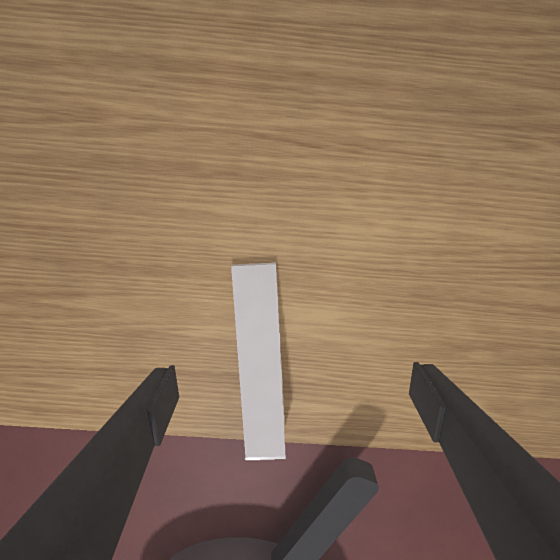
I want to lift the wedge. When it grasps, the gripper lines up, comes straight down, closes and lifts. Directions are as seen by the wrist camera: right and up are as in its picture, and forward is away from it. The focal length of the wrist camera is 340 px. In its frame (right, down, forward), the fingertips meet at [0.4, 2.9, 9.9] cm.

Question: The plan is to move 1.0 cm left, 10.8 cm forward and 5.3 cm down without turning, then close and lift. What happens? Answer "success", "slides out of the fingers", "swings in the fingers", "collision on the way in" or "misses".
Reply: success
